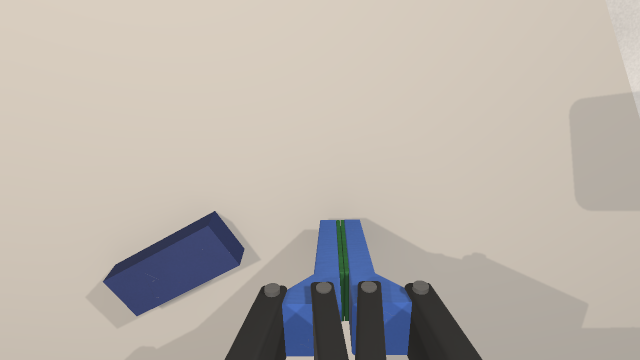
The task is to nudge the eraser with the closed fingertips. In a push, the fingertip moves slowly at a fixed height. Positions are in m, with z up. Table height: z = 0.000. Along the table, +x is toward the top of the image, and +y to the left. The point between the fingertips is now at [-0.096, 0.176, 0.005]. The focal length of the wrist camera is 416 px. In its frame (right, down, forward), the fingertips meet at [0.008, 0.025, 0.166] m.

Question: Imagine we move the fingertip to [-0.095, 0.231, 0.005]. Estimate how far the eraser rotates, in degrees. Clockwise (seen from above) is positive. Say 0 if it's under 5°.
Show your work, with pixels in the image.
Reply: The push goes from [340, 242] to [202, 239].
In the image, it goes mostly left.
The center of mass is at [175, 264].
The push's line passes above the center of mass.
Pushing left, above the center of mass, turns it counterclockwise.
Answer: -8
